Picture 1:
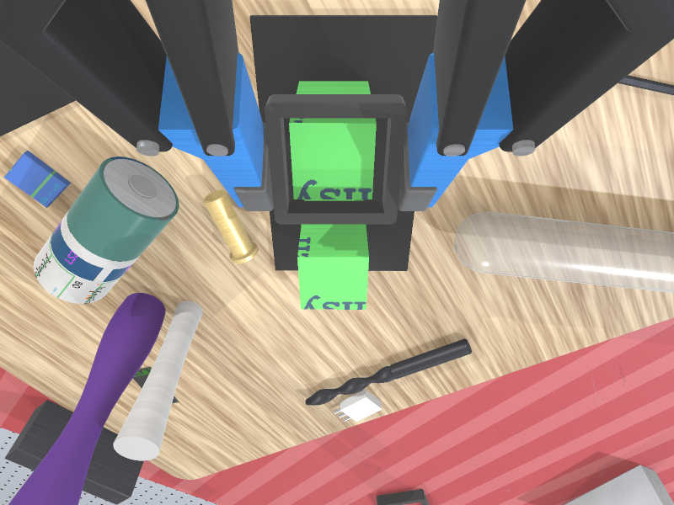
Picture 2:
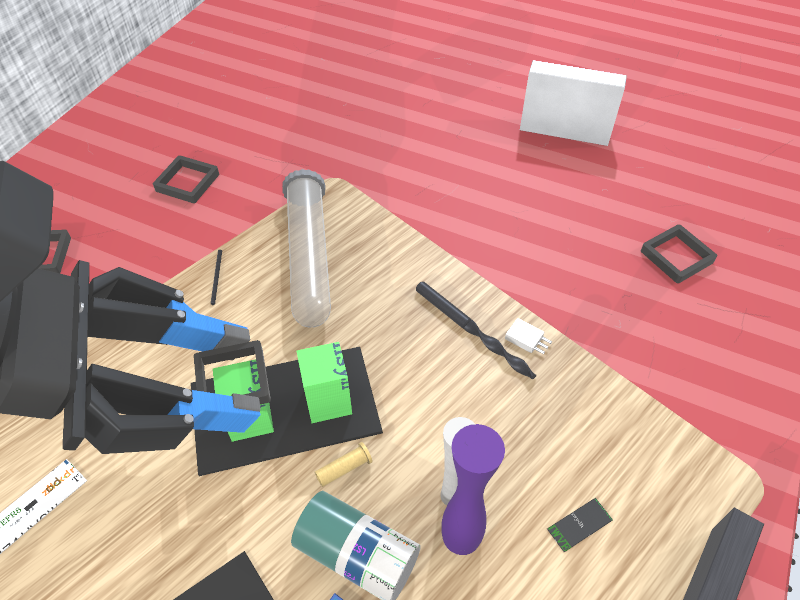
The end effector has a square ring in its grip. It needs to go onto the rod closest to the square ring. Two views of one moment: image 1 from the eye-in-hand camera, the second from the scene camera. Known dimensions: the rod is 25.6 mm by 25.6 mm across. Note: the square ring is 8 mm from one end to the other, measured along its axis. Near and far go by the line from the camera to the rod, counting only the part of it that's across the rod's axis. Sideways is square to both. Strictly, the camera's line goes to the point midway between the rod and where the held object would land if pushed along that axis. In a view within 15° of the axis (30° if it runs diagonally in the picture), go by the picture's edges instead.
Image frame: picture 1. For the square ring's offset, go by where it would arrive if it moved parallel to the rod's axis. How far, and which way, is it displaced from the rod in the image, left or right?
1 mm right
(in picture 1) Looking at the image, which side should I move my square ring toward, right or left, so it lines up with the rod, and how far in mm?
Left, 1 mm
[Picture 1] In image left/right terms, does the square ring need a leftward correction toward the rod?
Yes
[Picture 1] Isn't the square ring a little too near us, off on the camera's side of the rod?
Yes
